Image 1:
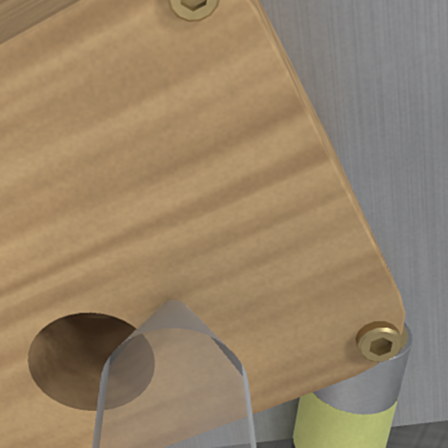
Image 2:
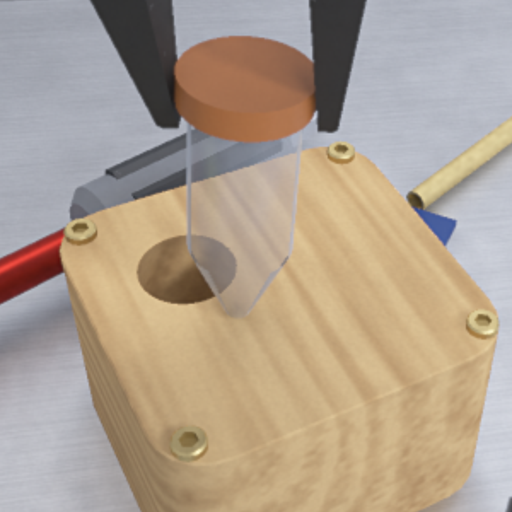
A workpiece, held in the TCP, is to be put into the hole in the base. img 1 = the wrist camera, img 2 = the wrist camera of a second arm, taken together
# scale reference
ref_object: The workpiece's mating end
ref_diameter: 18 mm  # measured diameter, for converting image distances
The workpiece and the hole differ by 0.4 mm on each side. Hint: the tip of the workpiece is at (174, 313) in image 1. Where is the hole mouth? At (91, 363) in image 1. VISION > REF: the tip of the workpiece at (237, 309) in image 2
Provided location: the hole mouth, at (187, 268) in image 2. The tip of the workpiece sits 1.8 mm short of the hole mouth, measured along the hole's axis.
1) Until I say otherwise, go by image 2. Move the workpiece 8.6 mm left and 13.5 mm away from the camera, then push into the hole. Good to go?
Not yet. Tilt the workpiece's rear end 4 degrees left, pivoting on its leading end. Then make that move, and push it straight in.

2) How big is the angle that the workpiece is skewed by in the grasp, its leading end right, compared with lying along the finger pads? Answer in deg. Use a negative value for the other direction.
-6
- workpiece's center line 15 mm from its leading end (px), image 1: (173, 383)
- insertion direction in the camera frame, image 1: [0.05, -0.47, 0.88]
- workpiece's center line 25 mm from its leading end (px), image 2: (242, 203)
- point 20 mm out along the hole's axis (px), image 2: (178, 189)
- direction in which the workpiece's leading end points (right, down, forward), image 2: [-0.13, 0.76, 0.64]
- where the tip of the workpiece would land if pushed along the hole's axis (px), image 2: (238, 315)
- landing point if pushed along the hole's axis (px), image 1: (173, 305)

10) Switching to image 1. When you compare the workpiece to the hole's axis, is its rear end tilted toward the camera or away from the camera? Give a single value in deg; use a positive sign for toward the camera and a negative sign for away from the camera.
4

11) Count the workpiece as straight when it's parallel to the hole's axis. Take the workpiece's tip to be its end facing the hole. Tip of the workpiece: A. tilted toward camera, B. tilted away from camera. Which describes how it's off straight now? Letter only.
B
